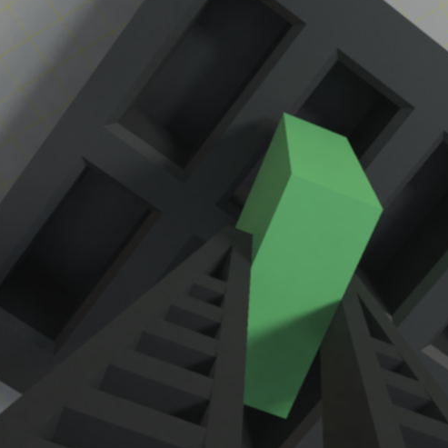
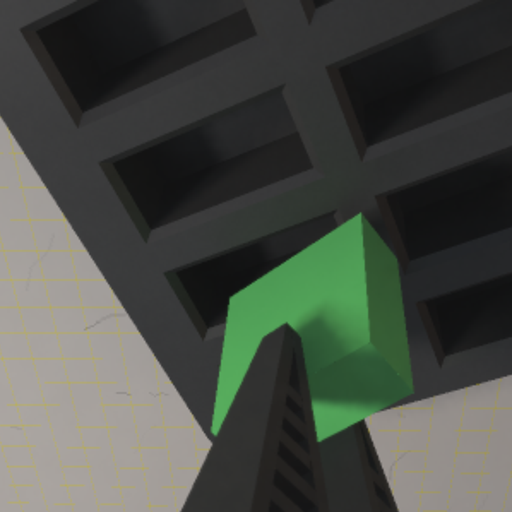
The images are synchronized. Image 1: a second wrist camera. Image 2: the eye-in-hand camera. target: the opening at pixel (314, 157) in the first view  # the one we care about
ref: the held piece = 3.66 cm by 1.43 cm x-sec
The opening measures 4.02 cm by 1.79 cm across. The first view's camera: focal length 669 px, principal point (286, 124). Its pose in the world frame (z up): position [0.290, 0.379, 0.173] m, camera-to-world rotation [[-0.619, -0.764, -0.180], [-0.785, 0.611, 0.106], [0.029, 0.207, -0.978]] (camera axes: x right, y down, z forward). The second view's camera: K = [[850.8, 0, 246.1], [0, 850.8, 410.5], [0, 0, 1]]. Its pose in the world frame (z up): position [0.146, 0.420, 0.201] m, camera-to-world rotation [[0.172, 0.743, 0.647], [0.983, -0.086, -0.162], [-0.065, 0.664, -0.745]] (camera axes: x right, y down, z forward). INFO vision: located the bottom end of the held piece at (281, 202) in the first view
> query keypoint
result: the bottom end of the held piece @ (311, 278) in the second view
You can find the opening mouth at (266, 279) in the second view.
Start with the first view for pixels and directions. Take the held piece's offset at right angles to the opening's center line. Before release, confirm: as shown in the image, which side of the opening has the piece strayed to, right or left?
Left

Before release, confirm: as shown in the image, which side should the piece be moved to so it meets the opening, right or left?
Right

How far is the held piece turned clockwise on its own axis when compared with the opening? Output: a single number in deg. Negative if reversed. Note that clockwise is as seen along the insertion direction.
-15

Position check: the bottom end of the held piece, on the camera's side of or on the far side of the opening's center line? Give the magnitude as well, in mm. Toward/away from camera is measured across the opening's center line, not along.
7.3 mm to the far side
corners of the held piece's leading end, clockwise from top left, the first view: (283, 112), (346, 137), (280, 286), (219, 264)
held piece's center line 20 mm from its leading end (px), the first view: (284, 236)
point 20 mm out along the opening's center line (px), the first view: (321, 183)
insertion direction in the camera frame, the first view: [-0.03, -0.21, 0.98]
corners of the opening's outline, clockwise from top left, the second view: (174, 276), (333, 219), (360, 282), (207, 333)
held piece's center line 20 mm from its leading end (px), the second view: (310, 330)
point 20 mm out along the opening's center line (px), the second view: (262, 329)
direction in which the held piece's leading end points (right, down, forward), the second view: [0.07, -0.66, 0.75]
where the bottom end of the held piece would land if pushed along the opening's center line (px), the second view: (311, 266)
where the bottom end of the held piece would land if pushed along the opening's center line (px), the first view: (281, 194)

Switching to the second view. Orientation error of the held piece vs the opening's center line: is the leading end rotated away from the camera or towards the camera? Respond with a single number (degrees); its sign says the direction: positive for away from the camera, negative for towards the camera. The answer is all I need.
0
